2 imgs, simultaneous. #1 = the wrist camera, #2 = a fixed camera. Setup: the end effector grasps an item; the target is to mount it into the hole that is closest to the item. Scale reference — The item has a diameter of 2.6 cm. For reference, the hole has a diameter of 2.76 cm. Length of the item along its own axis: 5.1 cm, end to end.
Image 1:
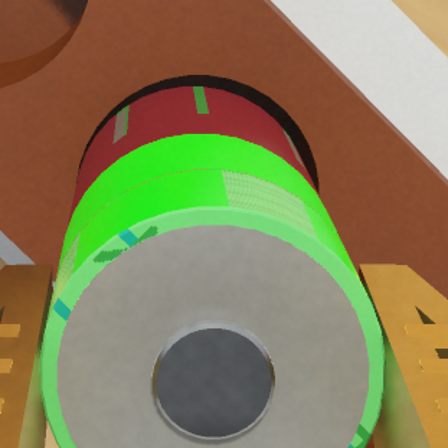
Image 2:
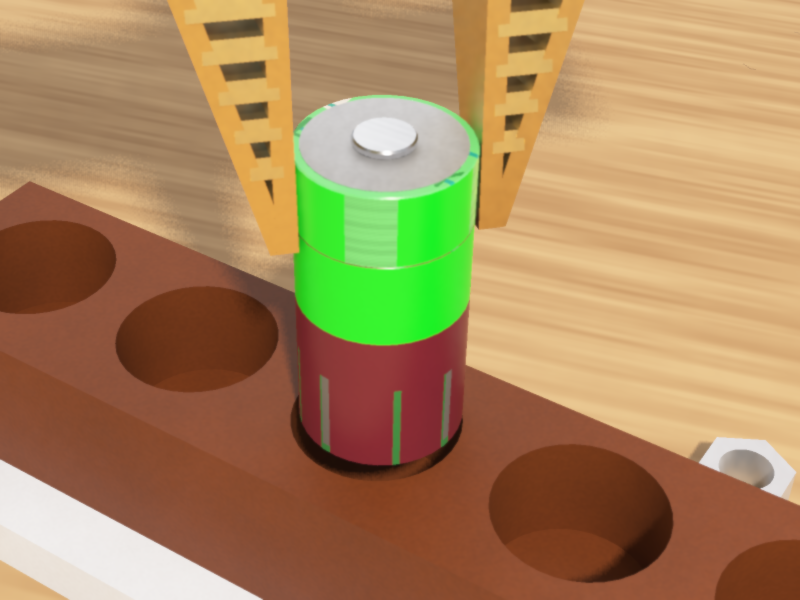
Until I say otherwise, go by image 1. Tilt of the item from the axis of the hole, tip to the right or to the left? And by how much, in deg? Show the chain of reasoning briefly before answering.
Tip at x=191, y=200
50 mm back along its center line: x=212, y=376
If it were straight, that would be at x=212, y=376
The difference has a component of 0.9 px to the right
At about 13.39 px/mm, that's 0.9 / 13.39 = 0.1 mm
Its rear end leans asin(0.1 / 50) = 0° that way
Answer: 0°
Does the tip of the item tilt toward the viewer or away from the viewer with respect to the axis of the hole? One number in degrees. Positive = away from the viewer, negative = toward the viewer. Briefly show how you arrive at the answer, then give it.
If it were straight, the item would be seen about 15° from end-on
It's seen about 15° from end-on
Its rear end leans 15 - 15 = 0°
Answer: 0
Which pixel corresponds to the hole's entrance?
x=197, y=194
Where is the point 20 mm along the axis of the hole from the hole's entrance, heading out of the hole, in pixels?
x=204, y=247
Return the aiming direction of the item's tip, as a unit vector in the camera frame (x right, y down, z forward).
[0.00, -0.16, 0.99]
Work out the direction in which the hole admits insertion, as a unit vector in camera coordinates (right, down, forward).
[0.00, -0.16, 0.99]
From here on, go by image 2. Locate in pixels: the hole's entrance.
x=376, y=417
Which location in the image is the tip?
x=381, y=407
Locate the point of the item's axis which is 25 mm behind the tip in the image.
x=382, y=285
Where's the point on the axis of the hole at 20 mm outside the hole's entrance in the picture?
x=377, y=322
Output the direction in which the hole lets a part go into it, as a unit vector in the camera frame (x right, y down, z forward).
[-0.02, 0.78, 0.63]
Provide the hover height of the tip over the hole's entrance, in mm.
2.0
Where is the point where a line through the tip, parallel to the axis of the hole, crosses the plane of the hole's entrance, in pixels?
x=380, y=416
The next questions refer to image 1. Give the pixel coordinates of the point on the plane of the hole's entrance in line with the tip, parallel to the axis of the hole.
x=191, y=195
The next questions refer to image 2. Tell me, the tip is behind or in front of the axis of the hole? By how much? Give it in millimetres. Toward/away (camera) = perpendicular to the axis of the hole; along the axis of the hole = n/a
0.2 mm behind
